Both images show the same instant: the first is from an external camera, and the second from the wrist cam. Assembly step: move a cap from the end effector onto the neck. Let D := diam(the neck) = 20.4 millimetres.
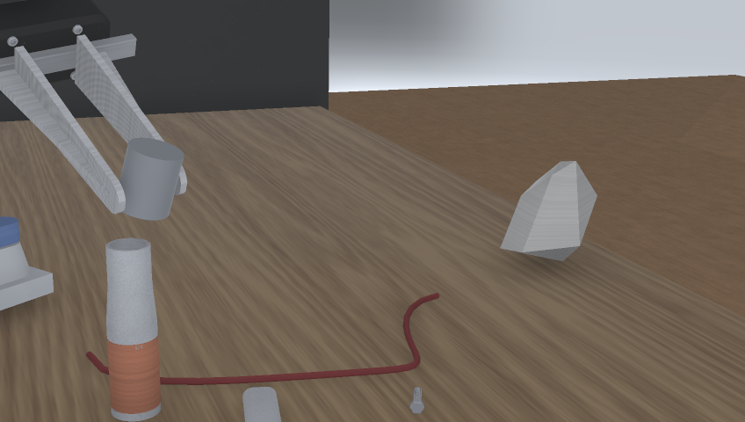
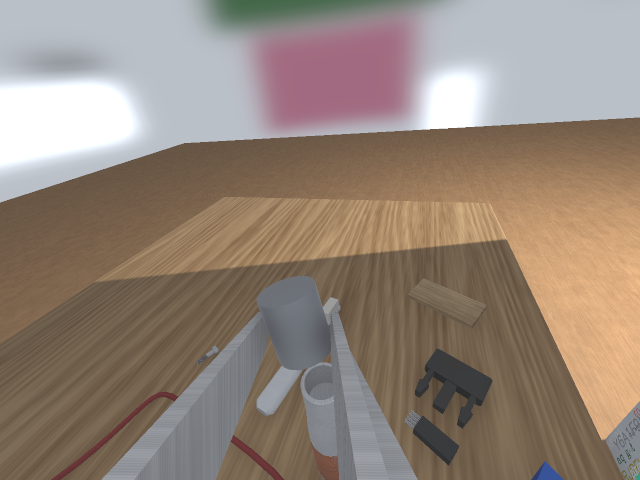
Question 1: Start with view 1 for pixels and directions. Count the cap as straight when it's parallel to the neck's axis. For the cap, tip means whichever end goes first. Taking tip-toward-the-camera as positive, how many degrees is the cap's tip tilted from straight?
-8 degrees
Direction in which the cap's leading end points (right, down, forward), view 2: [0.26, 0.93, 0.27]

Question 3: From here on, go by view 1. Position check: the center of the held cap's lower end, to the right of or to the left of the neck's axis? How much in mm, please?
Right, 7.0 mm

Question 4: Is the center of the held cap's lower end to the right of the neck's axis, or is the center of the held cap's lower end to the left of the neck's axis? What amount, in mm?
Right, 7.0 mm
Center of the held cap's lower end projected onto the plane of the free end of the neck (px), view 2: (310, 372)
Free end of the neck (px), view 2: (322, 381)
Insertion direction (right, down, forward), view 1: [-0.02, 0.96, 0.27]
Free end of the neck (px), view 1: (128, 244)
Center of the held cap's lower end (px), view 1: (142, 208)
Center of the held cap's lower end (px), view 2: (305, 348)
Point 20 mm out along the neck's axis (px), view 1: (126, 202)

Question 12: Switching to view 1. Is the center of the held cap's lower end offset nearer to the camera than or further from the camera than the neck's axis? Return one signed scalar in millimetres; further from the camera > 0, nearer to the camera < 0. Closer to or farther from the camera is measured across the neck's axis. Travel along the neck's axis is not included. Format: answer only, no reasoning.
-1.9

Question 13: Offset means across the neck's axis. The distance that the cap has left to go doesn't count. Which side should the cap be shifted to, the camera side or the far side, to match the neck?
The far side, 1.9 mm.
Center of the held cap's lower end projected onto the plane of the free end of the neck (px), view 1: (143, 244)
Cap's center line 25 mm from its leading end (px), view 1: (154, 158)

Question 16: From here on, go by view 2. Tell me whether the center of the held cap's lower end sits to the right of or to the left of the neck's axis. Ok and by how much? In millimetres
Left, 4.4 mm

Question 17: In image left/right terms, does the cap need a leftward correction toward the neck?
No
